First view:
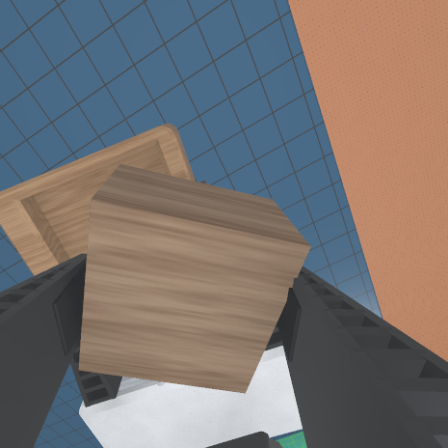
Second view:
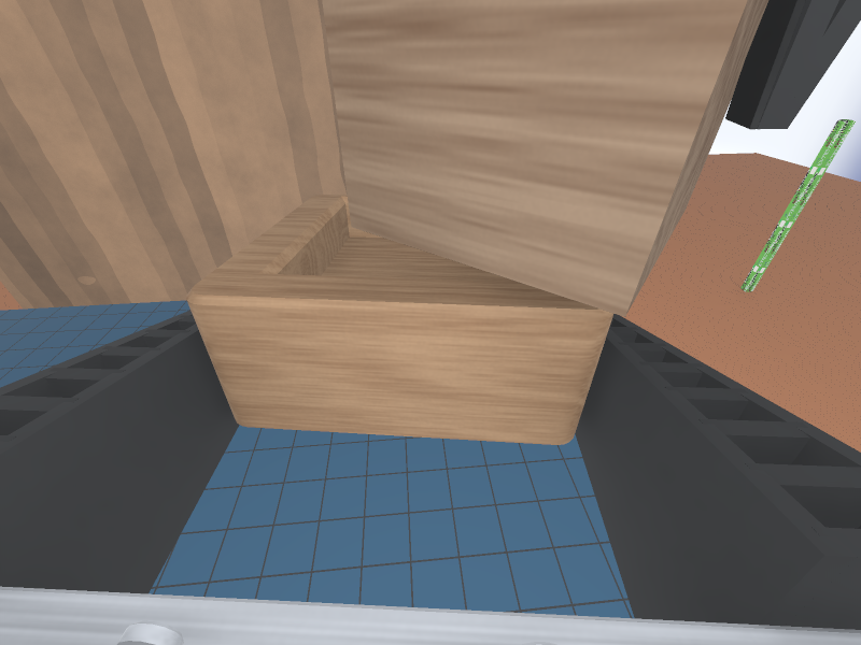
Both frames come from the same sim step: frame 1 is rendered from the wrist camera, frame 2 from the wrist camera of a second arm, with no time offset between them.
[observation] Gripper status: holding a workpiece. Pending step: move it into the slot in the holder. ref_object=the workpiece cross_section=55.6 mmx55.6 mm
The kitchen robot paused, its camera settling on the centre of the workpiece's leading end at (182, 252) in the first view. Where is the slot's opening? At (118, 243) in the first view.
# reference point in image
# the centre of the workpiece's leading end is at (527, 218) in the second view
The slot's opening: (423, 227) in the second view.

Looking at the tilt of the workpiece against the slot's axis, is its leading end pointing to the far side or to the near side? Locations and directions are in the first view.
near side
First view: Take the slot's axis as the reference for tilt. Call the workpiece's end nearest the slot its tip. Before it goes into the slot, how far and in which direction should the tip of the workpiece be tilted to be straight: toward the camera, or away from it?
2° away from the camera
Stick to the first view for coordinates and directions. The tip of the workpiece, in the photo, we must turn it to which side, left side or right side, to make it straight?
right
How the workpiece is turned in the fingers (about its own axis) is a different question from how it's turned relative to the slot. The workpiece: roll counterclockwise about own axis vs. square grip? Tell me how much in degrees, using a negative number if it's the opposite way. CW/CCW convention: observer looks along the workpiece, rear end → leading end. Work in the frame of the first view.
-13
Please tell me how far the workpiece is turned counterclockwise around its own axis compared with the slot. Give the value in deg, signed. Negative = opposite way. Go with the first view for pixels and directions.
-33
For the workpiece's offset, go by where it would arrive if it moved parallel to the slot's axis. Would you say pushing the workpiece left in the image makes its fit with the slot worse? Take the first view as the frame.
No
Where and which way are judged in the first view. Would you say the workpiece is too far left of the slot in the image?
No
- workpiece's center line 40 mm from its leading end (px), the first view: (182, 310)
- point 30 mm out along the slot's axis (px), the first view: (100, 275)
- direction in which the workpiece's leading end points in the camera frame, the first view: [-0.04, -0.52, 0.85]
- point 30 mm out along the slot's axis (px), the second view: (423, 94)
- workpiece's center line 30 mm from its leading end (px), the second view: (553, 54)
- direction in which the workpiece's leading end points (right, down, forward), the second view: [0.00, 0.81, 0.59]
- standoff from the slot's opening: 6.3 mm
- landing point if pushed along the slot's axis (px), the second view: (523, 245)
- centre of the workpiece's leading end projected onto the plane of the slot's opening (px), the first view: (183, 246)
